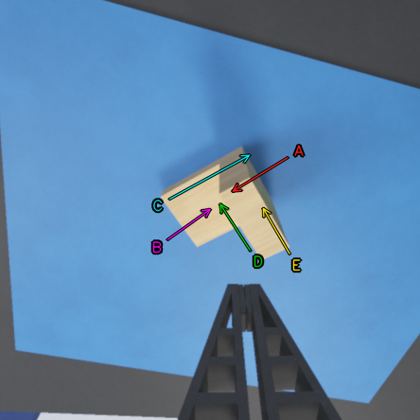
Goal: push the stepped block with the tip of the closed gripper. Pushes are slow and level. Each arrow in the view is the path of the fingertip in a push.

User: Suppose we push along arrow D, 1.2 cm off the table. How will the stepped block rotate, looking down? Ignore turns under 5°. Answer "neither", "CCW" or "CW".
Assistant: CW
